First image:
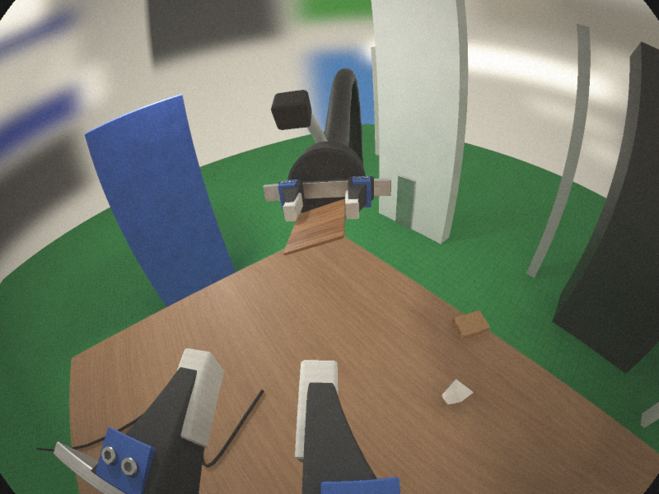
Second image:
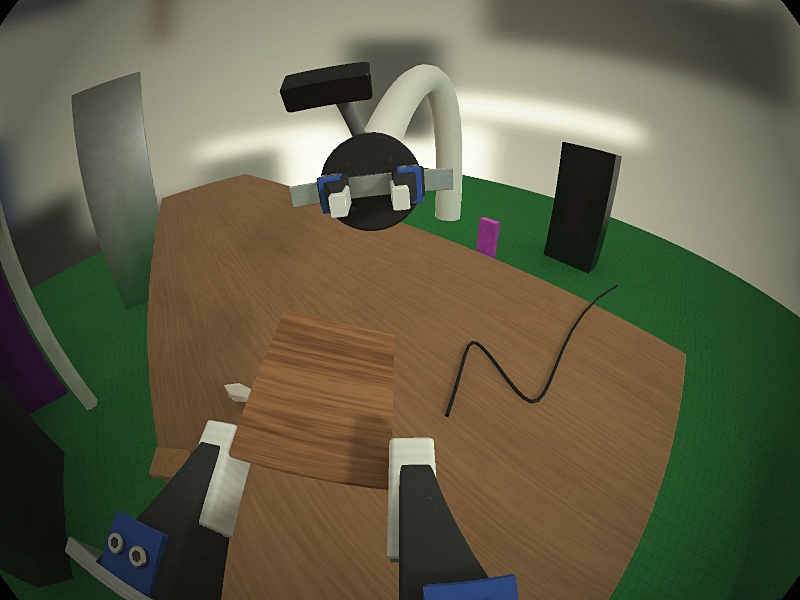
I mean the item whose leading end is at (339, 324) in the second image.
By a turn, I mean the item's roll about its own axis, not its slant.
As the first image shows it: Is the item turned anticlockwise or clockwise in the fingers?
Anticlockwise

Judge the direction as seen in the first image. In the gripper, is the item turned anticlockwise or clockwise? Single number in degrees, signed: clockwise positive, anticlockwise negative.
-17.0

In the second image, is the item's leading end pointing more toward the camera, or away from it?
Away

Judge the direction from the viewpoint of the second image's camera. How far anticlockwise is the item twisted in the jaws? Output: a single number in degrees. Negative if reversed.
-17.0
